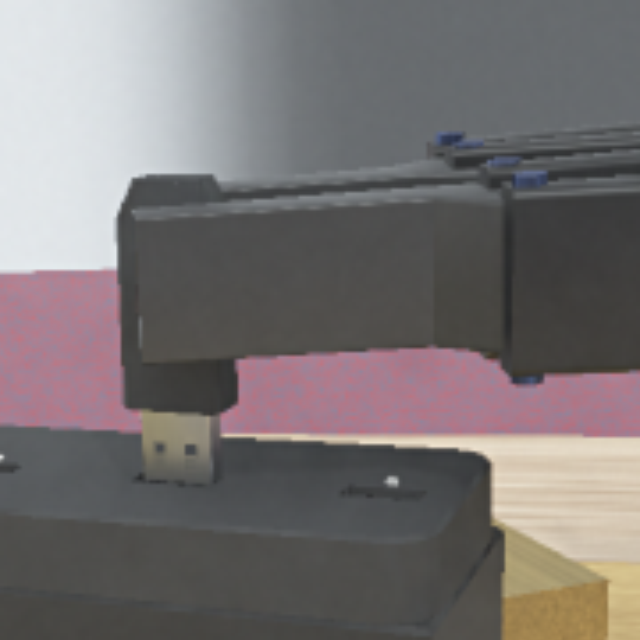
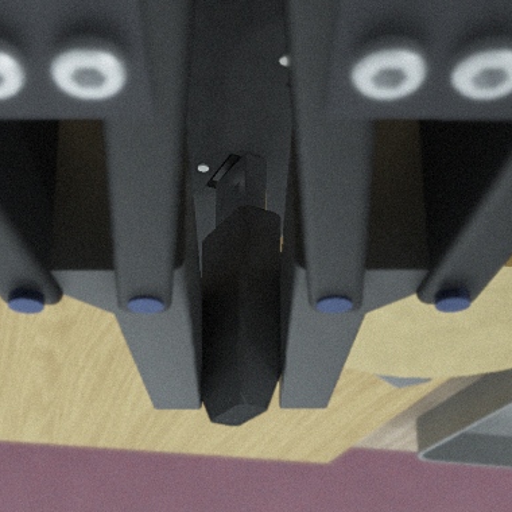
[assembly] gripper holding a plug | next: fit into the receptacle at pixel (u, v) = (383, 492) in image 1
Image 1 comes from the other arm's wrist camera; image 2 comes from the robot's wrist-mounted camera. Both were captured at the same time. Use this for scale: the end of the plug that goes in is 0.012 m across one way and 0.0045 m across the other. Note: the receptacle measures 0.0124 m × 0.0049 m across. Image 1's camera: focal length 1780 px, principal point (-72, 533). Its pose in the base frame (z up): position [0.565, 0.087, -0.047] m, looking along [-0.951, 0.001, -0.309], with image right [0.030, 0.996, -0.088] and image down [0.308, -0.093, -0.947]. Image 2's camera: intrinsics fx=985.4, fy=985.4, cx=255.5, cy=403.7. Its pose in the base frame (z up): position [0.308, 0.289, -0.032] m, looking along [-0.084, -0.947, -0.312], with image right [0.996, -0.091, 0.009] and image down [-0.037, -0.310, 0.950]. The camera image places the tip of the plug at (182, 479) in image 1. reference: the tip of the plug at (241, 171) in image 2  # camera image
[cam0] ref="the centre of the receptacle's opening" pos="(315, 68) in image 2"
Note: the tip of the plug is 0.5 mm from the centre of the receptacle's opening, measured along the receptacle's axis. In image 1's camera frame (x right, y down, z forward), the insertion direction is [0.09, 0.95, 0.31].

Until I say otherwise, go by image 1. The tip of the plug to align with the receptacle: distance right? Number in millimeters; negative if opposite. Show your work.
Tip at (182, 479), receptacle at (383, 492)
Gap along the axis ≈ 0.5 mm
Pushed straight in, it lands at (183, 482)
Its miss has a component of 199.5 px left
Scale that way ≈ 6.51 px/mm
Offset = 199.5 / 6.51 = 30.6 mm
=> 30.6
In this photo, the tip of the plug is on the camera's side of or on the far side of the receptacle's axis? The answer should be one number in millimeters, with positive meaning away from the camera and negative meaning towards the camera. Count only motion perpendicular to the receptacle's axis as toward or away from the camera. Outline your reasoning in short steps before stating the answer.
Image 1: tip at (182, 479), receptacle at (383, 492)
Image 2: tip at (241, 171), receptacle at (315, 68)
Let g be the gap along the axis, d the offset away from image 1's camera, and s the offset to the right in image 1
s ≈ -30.6 mm
In image 1 it looks 2.6 mm out along the axis: 0.95 g + 0.3 d + 0.02 s = 2.6
In image 2 it looks -14.5 mm across the axis (right is positive): -0.98 d + 0.19 s = -14.5
Solving: g = 0.6 mm, d = 8.9 mm
=> 8.9
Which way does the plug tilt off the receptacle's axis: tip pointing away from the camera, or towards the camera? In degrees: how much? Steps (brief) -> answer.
If it were straight, the plug would be seen about 73° from end-on
It's seen about 74° from end-on
Its rear end leans 74 - 73 = 1° away from the camera, so its tip points towards the camera
=> towards, 1 degree
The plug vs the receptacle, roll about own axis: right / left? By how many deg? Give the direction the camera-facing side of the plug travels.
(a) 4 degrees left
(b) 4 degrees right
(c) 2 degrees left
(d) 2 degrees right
a
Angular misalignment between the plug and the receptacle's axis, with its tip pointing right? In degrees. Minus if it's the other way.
-1
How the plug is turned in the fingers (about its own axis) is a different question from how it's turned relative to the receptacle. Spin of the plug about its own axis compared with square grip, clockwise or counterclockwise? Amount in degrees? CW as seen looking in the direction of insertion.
clockwise, 28 degrees
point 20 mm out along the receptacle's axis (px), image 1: (381, 365)
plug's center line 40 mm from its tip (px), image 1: (174, 229)
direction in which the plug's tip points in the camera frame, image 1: [0.08, 0.95, 0.30]
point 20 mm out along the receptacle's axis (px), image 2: (319, 178)
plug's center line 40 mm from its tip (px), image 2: (238, 371)
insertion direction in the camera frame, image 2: [-0.01, -0.95, 0.31]
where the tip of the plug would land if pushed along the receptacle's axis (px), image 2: (241, 168)
